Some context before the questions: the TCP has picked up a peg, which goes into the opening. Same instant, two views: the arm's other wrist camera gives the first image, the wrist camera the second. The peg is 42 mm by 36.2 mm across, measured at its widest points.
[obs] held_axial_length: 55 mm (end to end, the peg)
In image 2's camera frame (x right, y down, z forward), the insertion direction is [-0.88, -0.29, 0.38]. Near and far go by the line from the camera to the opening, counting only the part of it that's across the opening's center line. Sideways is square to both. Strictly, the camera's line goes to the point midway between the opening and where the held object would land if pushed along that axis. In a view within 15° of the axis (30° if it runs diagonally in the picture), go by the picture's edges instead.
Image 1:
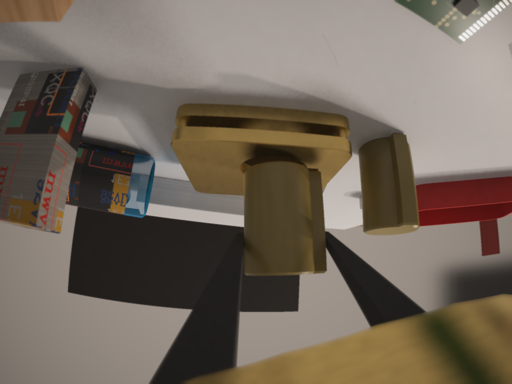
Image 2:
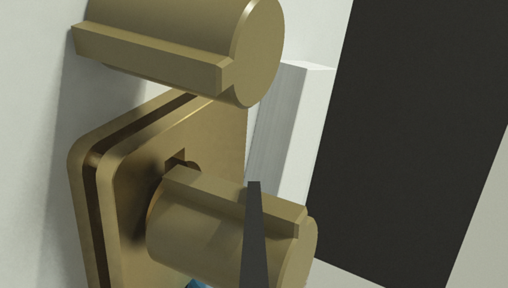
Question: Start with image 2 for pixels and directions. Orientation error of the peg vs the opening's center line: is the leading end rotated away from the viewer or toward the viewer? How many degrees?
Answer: 2° away
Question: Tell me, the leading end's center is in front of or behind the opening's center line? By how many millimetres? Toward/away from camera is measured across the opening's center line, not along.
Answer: 6.3 mm in front
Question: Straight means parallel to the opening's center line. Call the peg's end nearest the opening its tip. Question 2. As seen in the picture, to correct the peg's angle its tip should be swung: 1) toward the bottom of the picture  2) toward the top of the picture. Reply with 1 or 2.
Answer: 2
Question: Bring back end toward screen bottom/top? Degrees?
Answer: Toward screen bottom, 2°
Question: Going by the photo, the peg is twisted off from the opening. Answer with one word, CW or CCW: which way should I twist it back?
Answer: CW
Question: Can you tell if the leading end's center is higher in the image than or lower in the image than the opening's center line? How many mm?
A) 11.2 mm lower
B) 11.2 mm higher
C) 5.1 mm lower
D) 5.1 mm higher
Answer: C
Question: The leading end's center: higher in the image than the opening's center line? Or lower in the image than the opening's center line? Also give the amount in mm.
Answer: 5.1 mm lower
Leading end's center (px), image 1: (276, 172)
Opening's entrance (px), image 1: (273, 169)
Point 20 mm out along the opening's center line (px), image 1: (272, 202)
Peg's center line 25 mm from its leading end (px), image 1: (278, 217)
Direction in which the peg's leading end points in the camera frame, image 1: [-0.01, -0.96, 0.28]
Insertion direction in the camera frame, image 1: [0.05, -0.96, 0.28]
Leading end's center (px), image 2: (173, 218)
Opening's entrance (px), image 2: (176, 205)
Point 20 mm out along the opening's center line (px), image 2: (216, 222)
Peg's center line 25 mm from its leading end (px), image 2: (226, 238)
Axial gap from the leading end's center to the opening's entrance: 4.8 mm
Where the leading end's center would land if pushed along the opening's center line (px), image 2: (164, 213)
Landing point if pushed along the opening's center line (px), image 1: (276, 164)
